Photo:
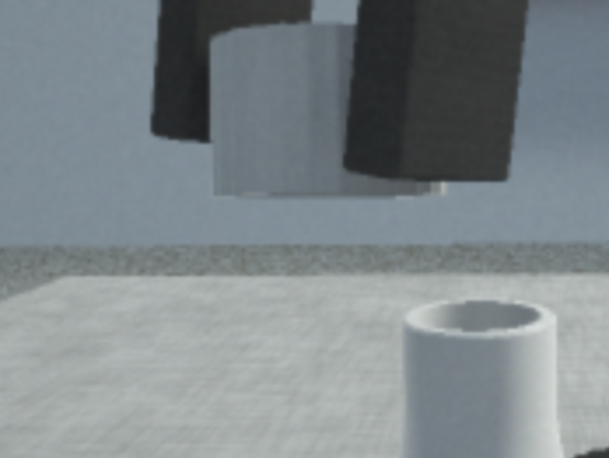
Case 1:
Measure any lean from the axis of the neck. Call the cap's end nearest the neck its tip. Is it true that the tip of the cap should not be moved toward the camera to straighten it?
Yes
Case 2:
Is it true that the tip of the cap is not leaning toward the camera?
No
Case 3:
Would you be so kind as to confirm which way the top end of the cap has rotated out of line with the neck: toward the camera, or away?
Away
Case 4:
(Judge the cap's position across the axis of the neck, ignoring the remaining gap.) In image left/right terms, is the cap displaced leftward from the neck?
Yes
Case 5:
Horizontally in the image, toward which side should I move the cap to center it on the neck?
The right.
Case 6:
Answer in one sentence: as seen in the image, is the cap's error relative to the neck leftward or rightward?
Its error is leftward.
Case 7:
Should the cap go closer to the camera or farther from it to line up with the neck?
Farther
